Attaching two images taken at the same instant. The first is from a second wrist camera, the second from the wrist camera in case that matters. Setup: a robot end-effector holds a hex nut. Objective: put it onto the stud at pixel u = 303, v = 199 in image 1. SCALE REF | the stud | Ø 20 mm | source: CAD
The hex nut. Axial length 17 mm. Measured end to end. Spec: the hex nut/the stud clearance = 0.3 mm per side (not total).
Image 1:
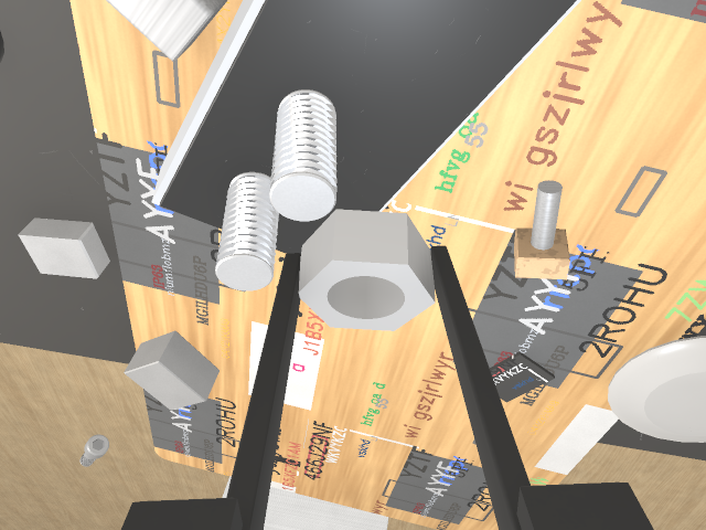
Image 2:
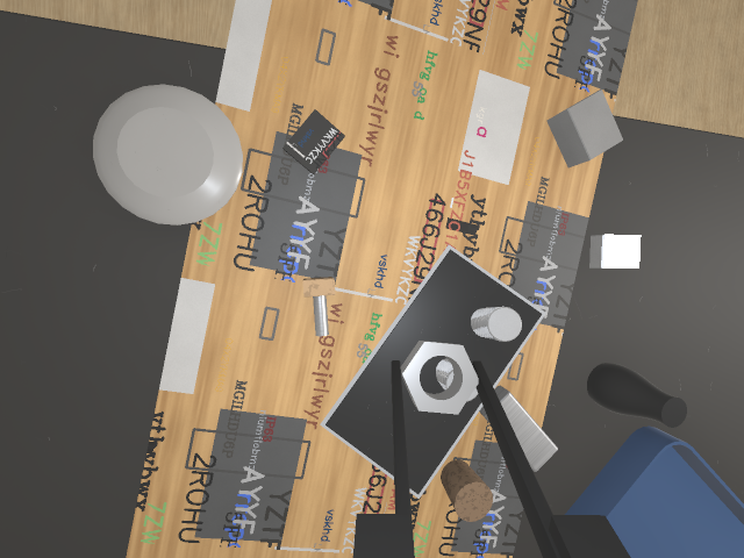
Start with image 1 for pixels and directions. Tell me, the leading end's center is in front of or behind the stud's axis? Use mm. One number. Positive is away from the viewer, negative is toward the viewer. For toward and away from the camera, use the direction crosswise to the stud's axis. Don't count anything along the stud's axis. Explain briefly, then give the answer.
Image 1: leading end at (367, 248), stud at (303, 199)
Image 2: leading end at (434, 373), stud at (463, 384)
Let g be the gap along the axis, d the offset away from image 1's camera, and s the offset to the right in image 1
s ≈ 18.3 mm
In image 1 it looks 12.8 mm out along the axis: 0.69 g + 0.72 d - 0.06 s = 12.8
In image 2 it looks -14.4 mm out along the axis: 0.27 g - 0.59 d - 0.76 s = -14.4
Solving: g = 13.0 mm, d = 6.8 mm
Answer: 6.8

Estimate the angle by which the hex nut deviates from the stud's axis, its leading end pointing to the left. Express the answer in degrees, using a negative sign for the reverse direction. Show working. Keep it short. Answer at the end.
Leading end at (367, 248)
10 mm back along its center line: (366, 277)
If it were straight, that would be at (368, 276)
The difference has a component of 2.3 px to the left
At about 3.66 px/mm, that's 2.3 / 3.66 = 0.6 mm
Its back end leans asin(0.6 / 10) = 3° that way, so its leading end points to the right
Answer: -3

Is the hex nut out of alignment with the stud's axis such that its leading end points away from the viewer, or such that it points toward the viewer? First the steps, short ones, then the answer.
Leading end at (367, 248)
10 mm back along its center line: (366, 277)
If it were straight, that would be at (368, 276)
The difference has a component of 1.1 px away from the viewer
At about 2.28 px/mm, that's 1.1 / 2.28 = 0.5 mm
Its back end leans asin(0.5 / 10) = 3° that way, so its leading end points toward the viewer
Answer: toward
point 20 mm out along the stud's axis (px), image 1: (300, 252)
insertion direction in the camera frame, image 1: [-0.02, -0.77, 0.64]
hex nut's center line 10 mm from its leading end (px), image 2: (438, 375)
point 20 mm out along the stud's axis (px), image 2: (472, 392)
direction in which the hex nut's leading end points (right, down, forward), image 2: [-0.06, 0.12, 0.99]
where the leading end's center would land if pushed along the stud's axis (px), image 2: (430, 369)
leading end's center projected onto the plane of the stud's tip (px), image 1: (365, 215)
